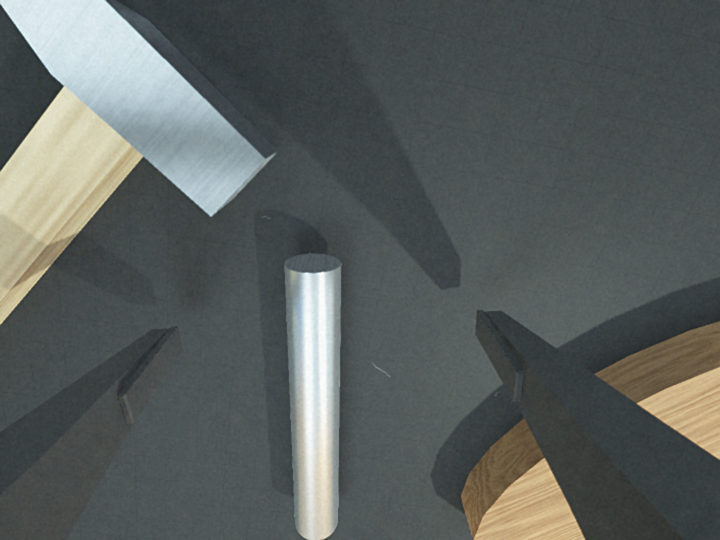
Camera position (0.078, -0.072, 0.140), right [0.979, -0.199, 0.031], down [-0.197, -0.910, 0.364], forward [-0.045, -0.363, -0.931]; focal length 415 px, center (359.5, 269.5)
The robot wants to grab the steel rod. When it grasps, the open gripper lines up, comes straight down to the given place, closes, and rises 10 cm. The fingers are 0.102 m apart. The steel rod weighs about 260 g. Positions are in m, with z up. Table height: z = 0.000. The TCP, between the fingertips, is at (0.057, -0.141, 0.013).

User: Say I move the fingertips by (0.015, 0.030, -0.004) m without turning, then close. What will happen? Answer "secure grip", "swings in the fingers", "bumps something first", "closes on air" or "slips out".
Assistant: closes on air
